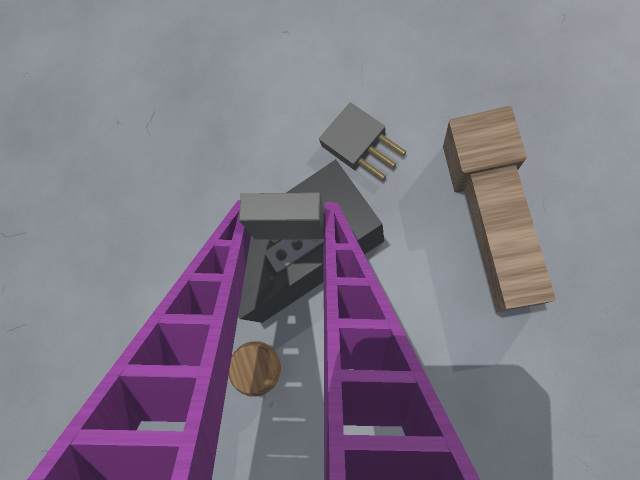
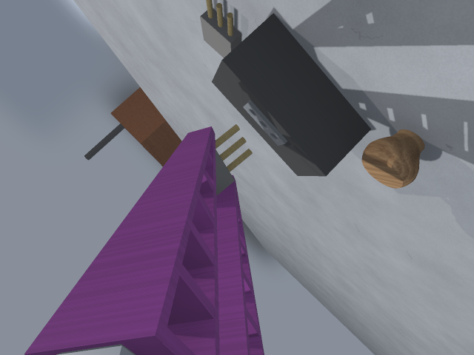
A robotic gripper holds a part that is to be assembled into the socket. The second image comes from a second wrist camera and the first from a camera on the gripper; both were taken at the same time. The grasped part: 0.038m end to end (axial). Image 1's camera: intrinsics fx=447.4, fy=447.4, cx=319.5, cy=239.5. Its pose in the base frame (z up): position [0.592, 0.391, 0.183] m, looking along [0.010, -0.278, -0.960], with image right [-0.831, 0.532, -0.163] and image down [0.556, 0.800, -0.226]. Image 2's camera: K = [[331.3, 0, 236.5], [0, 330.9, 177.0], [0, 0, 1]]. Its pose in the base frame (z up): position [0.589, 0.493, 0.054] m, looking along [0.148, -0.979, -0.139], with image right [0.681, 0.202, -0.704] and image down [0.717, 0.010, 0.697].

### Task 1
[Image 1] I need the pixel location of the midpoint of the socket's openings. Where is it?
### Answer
(296, 244)

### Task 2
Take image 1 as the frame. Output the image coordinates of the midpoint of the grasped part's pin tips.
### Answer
(295, 238)

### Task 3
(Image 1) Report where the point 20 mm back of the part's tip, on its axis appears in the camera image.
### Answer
(287, 223)

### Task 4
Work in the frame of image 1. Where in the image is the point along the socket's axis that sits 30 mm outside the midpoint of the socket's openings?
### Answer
(278, 226)

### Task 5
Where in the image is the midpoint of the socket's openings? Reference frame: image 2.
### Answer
(263, 125)

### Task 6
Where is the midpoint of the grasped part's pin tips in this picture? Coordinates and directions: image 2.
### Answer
(244, 139)

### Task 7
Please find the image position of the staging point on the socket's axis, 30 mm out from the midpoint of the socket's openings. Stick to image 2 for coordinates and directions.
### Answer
(220, 167)

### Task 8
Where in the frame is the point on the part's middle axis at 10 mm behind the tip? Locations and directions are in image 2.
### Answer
(228, 152)

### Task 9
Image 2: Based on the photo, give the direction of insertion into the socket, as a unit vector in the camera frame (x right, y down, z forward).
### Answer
[0.70, -0.70, 0.14]

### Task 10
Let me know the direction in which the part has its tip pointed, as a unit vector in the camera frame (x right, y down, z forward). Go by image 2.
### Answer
[0.76, -0.63, 0.17]

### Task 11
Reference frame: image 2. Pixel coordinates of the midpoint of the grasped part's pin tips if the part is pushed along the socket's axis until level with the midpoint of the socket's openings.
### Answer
(262, 122)

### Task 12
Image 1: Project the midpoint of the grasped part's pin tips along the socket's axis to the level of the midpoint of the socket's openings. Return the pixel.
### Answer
(301, 245)

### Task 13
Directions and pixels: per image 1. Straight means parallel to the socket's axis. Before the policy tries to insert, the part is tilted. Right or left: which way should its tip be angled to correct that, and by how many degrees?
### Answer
Right, 5.0 degrees

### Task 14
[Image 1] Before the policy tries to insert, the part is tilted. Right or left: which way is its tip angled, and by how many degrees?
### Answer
Left, 5.0 degrees

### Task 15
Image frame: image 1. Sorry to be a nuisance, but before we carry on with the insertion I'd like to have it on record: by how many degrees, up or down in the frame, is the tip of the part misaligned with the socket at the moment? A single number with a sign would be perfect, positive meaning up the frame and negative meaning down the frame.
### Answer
-1.6°

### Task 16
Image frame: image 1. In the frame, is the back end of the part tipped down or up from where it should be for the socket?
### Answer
up

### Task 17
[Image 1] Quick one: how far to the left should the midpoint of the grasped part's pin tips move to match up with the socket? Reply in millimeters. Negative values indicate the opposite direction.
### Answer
+2.2

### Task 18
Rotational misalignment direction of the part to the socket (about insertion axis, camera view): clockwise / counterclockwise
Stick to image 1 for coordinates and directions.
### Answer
clockwise

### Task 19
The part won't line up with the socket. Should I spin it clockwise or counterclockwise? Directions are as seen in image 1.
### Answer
Spin it 33.3° counterclockwise.
